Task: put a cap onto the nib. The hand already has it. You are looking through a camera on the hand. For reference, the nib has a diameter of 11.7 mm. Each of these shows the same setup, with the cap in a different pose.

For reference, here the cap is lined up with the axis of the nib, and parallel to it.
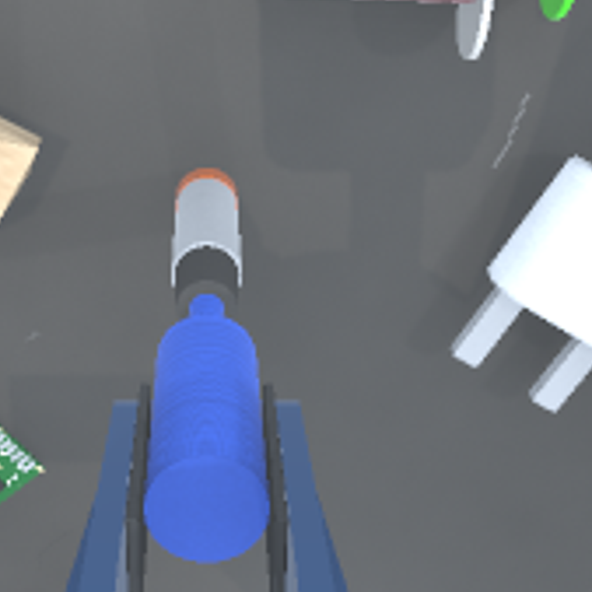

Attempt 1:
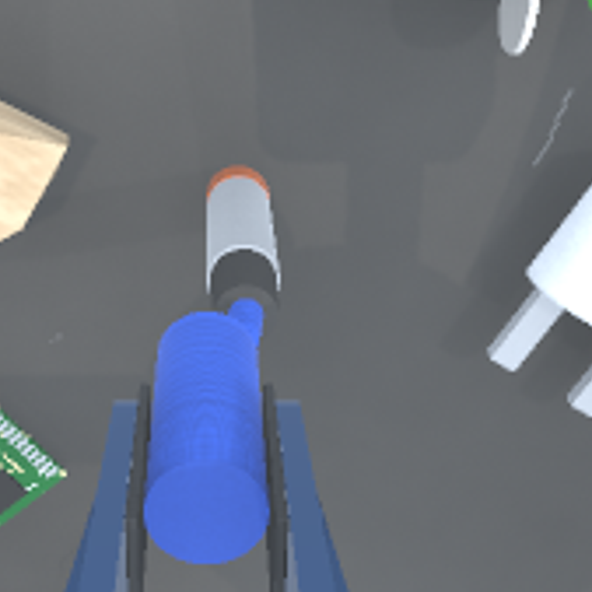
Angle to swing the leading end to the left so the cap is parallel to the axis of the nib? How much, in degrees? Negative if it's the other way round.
0.1
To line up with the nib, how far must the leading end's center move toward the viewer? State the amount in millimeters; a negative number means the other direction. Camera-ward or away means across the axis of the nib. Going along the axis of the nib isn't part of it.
1.2
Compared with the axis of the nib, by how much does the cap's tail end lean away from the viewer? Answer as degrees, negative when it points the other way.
0.9
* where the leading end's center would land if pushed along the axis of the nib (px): [207, 350]
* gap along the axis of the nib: 2.2 mm

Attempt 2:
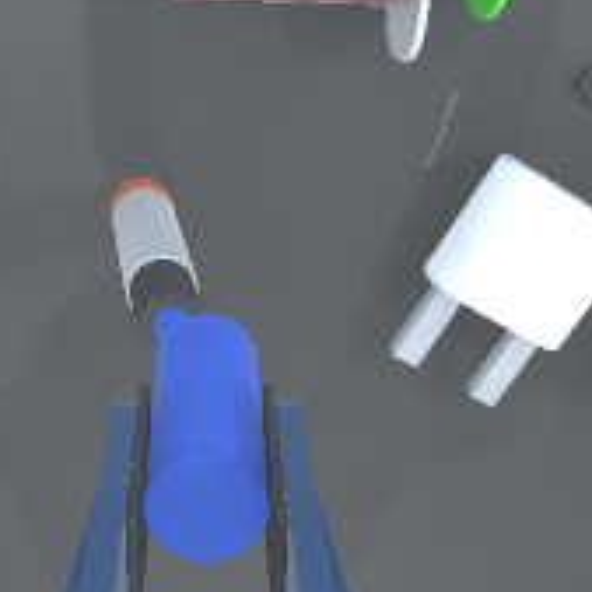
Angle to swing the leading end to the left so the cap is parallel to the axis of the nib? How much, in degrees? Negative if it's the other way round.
7.1
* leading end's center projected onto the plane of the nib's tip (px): [203, 347]
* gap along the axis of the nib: 4.6 mm

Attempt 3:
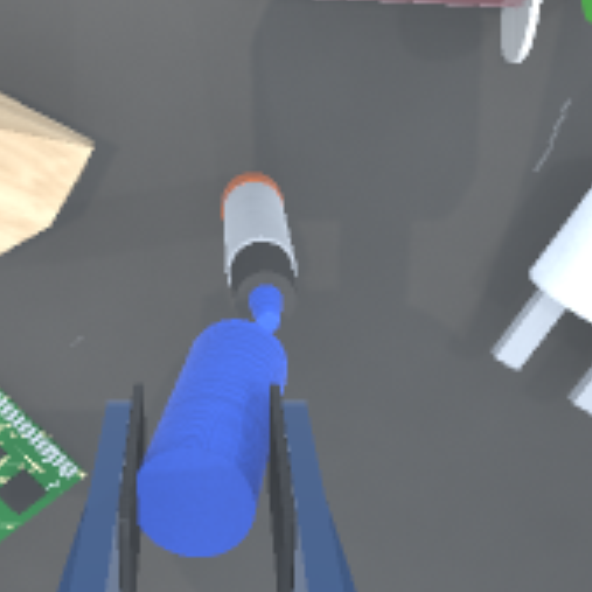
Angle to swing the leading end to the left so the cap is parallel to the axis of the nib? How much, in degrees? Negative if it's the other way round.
8.7
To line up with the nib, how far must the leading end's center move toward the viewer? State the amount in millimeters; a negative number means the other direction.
1.4
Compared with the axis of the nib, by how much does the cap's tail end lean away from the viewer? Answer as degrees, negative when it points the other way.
-1.1
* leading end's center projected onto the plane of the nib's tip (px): [235, 333]
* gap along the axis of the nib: 13.0 mm

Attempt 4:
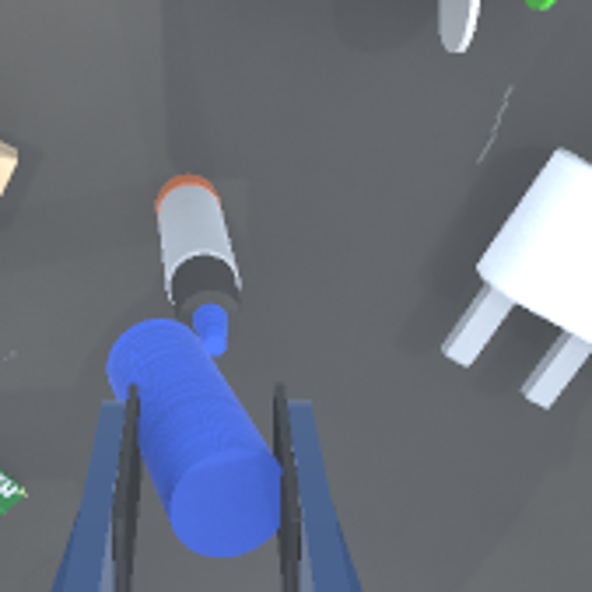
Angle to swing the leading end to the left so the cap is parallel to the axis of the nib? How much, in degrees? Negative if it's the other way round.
-10.2
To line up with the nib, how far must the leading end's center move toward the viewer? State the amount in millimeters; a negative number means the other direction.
1.1
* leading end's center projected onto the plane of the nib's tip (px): [155, 360]
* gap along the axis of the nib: 1.5 mm
